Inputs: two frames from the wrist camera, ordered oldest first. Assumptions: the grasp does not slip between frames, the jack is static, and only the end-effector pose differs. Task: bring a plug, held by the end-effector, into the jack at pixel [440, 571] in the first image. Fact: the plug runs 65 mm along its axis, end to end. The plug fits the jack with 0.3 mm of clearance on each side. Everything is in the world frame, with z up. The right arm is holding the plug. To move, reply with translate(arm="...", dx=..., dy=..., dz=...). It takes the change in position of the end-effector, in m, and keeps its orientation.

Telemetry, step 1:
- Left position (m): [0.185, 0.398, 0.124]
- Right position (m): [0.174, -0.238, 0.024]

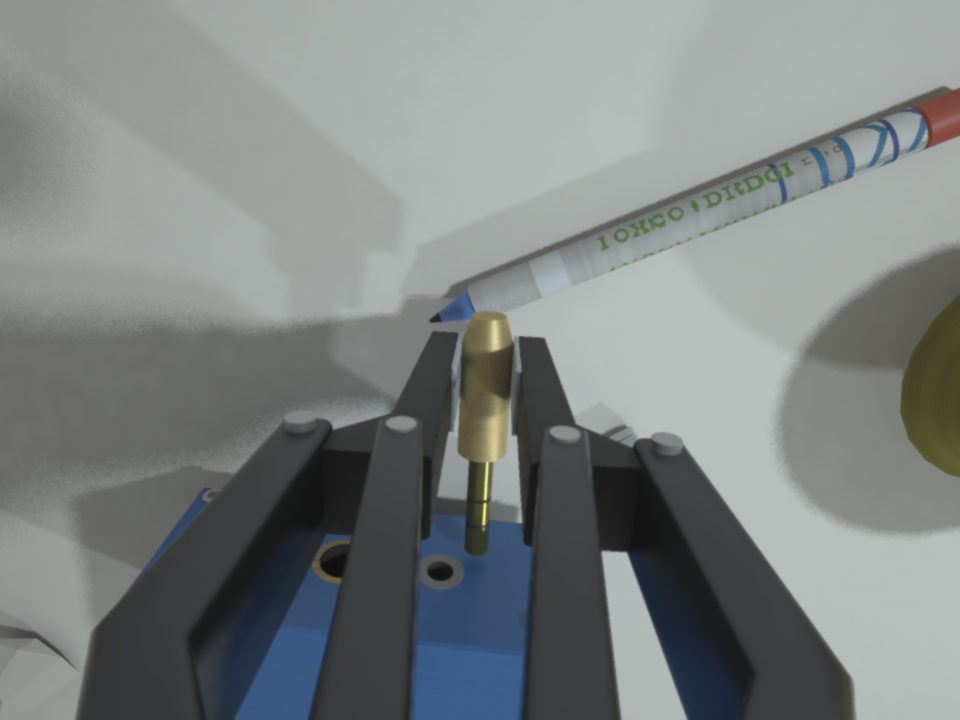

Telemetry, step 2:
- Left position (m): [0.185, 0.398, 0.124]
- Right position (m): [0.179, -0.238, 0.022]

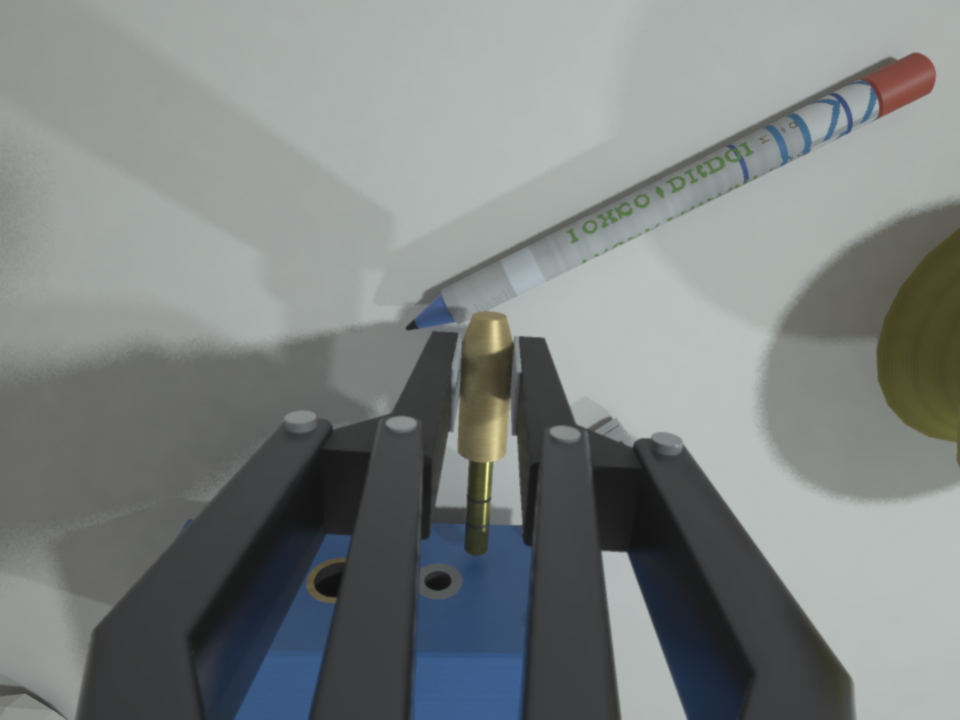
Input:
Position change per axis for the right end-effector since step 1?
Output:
[0.005, 0.000, -0.002]
